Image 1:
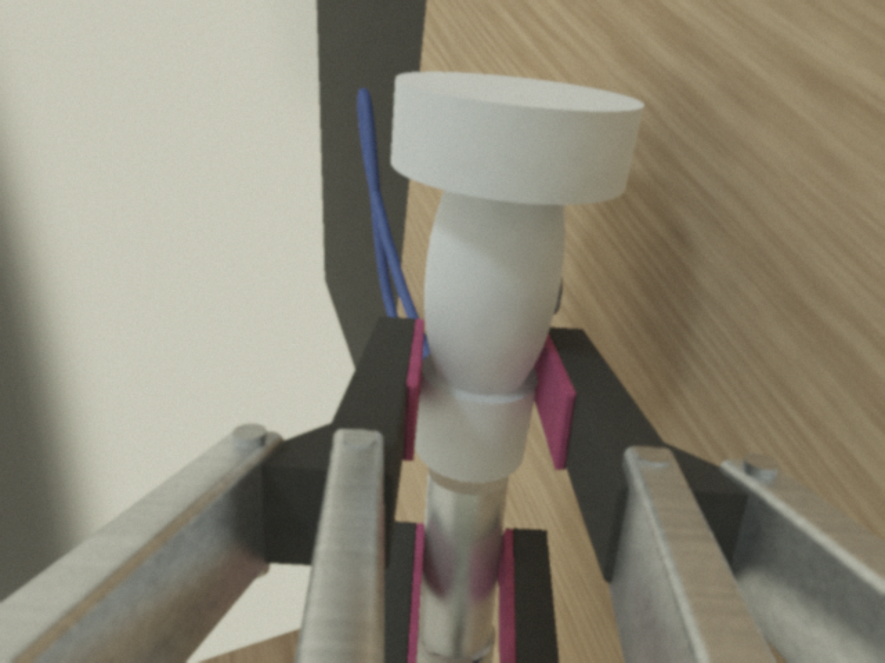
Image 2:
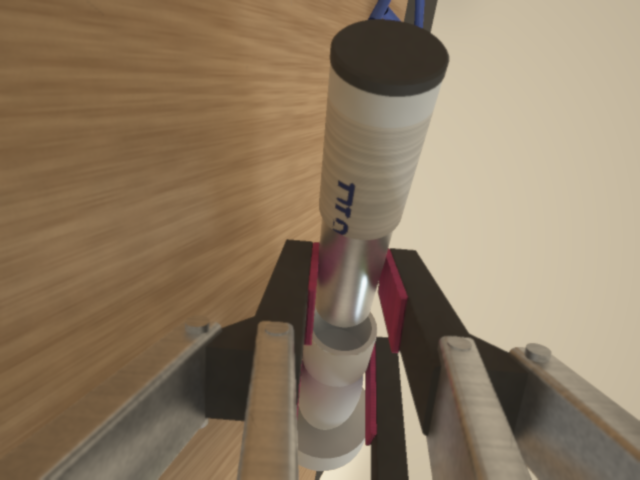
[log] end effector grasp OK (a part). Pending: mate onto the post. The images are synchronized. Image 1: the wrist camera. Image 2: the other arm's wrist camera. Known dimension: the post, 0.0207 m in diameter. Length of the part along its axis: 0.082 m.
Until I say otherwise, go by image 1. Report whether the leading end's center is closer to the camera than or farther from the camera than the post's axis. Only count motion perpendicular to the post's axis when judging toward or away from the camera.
closer
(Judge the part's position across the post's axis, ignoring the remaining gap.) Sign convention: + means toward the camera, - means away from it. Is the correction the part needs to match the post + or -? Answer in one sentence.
The correction is -.
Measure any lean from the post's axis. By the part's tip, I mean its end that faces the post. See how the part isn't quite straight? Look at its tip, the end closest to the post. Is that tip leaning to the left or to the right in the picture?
Left
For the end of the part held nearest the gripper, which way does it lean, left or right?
right
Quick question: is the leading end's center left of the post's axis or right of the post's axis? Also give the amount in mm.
left, 0.4 mm
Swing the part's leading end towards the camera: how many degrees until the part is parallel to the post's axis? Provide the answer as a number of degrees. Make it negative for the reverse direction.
8
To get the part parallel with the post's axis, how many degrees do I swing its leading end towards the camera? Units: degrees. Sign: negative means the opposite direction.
8
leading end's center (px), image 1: [469, 447]
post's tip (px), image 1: [468, 471]
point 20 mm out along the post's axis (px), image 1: [474, 400]
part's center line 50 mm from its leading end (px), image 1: [496, 253]
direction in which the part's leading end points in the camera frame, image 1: [-0.09, 0.89, 0.45]
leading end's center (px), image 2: [342, 324]
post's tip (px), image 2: [343, 301]
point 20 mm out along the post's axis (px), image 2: [338, 327]
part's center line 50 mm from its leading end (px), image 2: [327, 390]
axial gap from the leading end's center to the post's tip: 9.6 mm
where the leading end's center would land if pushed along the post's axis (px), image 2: [344, 312]
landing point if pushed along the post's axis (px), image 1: [466, 481]
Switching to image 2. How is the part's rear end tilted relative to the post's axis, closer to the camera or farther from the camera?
closer
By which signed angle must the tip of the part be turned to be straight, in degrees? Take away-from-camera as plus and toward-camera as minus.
-8°
